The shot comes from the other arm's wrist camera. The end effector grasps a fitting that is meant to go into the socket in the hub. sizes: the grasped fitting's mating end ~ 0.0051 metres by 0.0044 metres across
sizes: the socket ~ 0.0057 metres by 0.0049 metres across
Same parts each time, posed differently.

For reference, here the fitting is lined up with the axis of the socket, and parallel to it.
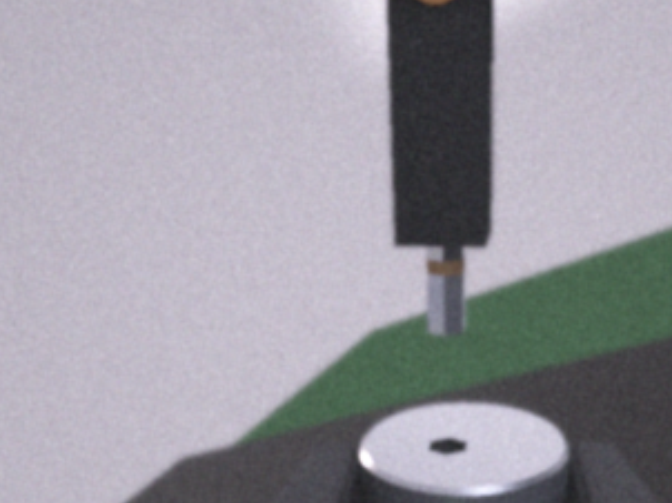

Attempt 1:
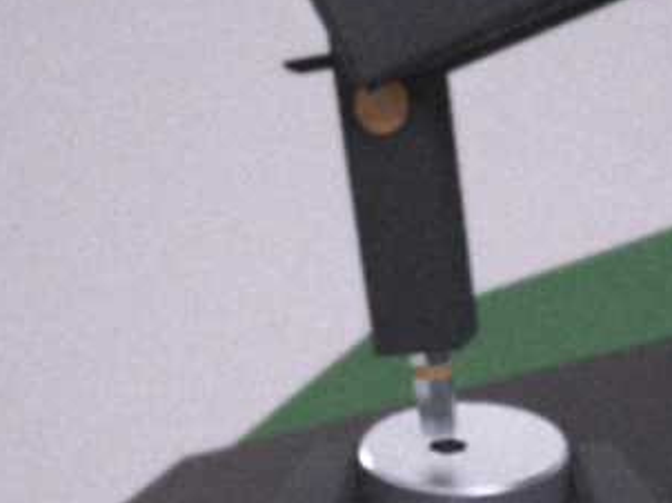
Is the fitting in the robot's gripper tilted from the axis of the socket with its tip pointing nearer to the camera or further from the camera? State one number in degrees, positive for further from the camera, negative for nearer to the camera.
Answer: -7
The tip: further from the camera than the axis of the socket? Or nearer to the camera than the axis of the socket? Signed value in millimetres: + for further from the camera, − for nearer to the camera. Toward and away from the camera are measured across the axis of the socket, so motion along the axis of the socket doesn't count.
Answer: -2.8
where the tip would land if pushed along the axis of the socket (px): (441, 455)
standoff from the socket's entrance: 3.2 mm

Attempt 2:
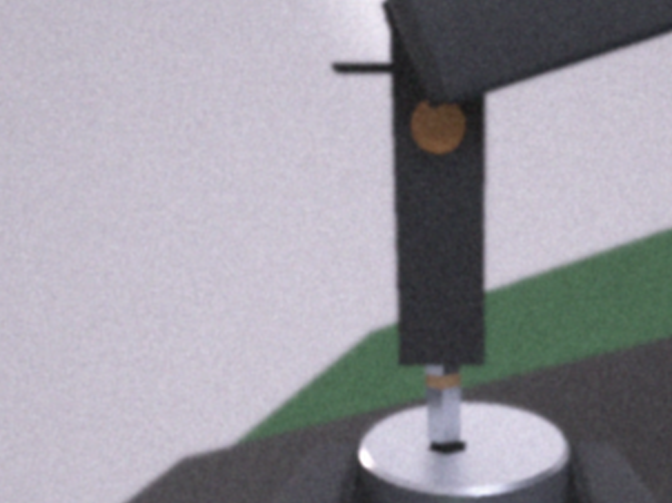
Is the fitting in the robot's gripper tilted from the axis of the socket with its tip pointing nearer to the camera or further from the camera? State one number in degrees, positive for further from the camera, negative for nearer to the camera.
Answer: -3
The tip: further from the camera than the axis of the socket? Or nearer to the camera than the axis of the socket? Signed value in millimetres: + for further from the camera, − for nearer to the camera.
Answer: +1.3
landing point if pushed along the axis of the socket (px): (444, 442)
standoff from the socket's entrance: 0.8 mm

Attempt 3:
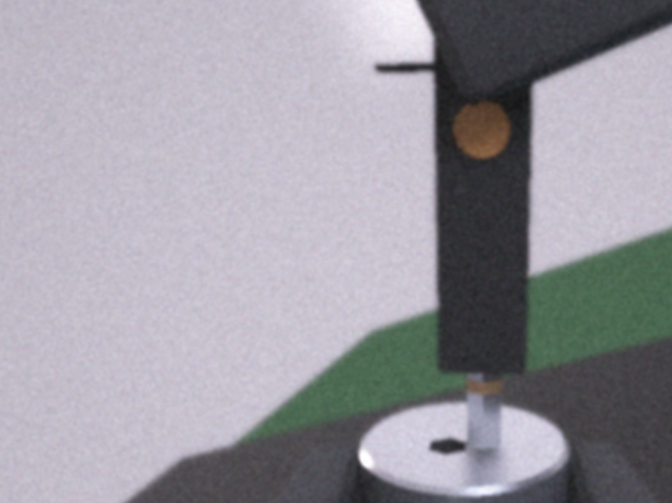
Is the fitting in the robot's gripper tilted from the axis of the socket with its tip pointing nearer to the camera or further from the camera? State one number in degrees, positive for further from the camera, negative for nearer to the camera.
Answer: 0
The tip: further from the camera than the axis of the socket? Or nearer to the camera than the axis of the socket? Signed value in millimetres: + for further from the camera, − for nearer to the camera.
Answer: -0.1
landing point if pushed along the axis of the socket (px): (484, 446)
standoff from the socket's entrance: 0.7 mm

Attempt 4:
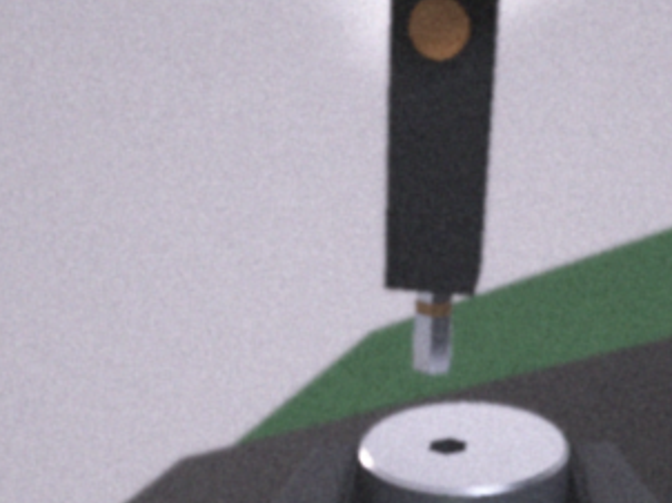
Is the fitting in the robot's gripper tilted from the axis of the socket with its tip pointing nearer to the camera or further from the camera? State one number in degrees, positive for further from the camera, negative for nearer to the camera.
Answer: +3
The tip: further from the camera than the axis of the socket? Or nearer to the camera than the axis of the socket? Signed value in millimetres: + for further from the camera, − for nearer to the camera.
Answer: +0.3
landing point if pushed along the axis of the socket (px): (433, 445)
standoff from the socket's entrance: 11.1 mm

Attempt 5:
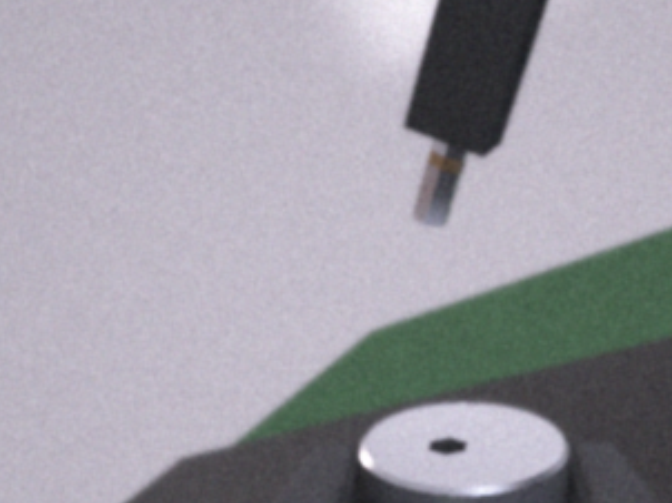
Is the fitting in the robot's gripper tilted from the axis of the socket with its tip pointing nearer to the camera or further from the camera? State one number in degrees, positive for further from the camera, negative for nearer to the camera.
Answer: +10
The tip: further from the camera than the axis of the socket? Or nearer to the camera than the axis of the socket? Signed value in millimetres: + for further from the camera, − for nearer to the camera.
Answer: +10.8
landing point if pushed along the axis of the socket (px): (432, 414)
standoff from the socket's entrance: 28.3 mm

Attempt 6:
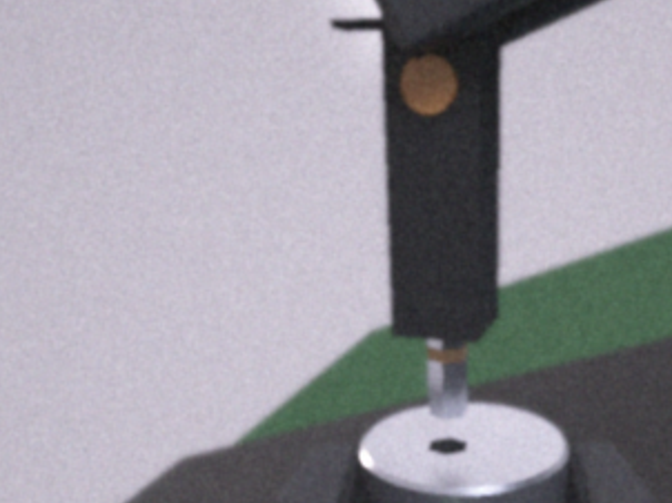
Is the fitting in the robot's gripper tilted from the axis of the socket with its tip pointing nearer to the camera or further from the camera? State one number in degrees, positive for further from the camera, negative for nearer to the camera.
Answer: 0
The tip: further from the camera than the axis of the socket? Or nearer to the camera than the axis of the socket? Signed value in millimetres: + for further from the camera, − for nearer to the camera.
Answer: -1.1
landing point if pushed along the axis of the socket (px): (448, 449)
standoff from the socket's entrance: 5.3 mm

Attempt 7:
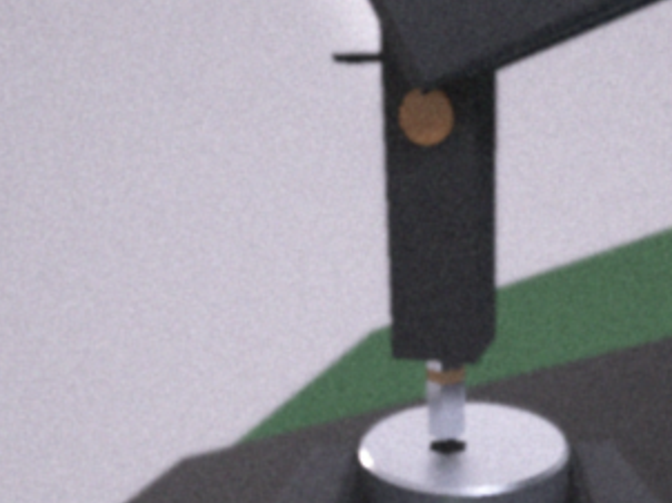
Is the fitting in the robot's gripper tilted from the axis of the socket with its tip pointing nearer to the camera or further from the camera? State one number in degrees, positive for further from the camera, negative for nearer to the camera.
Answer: -1
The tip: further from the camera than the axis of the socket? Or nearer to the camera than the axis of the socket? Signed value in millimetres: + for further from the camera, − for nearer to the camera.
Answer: +0.1
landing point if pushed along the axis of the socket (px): (447, 445)
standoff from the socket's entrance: 2.0 mm
